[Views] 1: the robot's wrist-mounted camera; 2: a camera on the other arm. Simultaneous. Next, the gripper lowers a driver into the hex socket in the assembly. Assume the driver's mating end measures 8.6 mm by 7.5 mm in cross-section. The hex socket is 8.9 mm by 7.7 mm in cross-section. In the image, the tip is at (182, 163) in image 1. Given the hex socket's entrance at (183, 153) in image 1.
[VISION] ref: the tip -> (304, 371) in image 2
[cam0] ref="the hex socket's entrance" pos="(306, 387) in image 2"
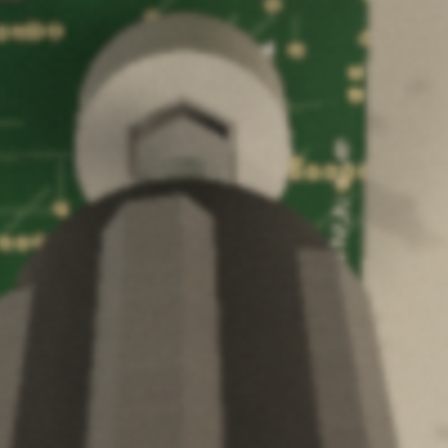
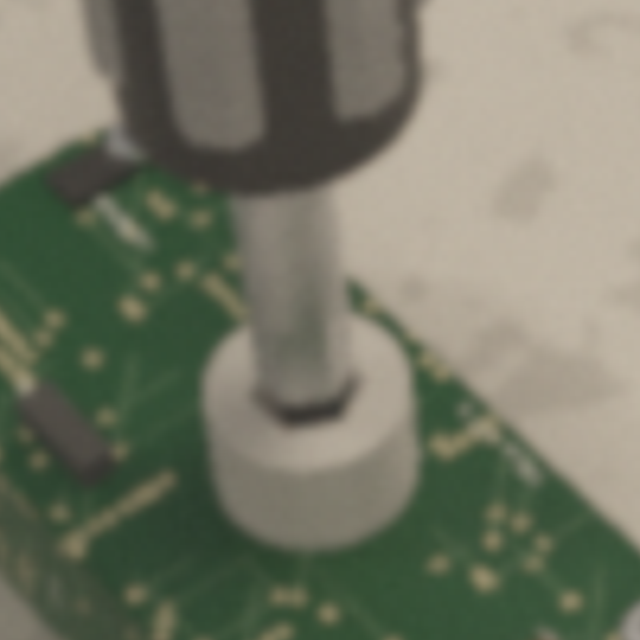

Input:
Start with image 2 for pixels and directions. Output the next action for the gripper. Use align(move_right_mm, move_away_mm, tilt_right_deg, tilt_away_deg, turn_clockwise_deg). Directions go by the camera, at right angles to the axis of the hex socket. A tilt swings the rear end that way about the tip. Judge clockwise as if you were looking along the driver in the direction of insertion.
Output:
align(0.0, 0.1, 0, 0, 0)
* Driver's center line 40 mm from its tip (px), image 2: (265, 47)
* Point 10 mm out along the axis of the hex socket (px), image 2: (297, 313)
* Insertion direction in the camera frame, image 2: [0.06, 0.62, 0.78]
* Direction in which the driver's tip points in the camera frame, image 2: [0.06, 0.62, 0.78]
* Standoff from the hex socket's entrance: 2.3 mm
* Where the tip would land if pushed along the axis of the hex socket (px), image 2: (306, 388)
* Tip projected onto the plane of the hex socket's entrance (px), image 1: (182, 154)
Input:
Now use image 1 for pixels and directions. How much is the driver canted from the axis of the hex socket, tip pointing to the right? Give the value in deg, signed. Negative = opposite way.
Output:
0
